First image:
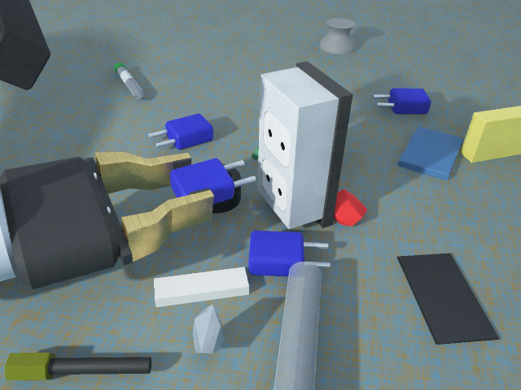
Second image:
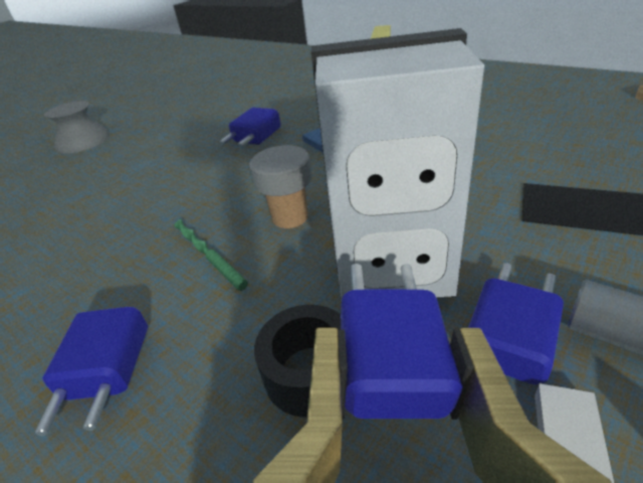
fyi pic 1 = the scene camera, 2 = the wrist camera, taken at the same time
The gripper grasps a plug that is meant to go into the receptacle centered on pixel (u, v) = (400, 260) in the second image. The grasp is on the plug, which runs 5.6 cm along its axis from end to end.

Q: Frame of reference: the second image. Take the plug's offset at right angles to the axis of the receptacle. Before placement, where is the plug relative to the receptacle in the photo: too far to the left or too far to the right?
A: It's too far to the left.

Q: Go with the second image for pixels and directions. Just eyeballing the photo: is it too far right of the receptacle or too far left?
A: It's too far left.

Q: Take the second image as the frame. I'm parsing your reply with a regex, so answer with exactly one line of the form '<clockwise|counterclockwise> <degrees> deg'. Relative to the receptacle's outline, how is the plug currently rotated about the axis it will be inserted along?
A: clockwise 7 deg

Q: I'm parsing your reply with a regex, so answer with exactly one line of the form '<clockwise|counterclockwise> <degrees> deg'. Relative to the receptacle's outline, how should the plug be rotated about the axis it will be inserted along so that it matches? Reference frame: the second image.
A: counterclockwise 7 deg

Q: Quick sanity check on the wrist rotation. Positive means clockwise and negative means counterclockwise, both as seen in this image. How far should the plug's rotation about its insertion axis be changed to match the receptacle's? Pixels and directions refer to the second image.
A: -7°

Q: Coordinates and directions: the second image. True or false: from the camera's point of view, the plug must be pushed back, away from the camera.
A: True

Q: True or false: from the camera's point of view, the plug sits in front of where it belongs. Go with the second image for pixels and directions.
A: True
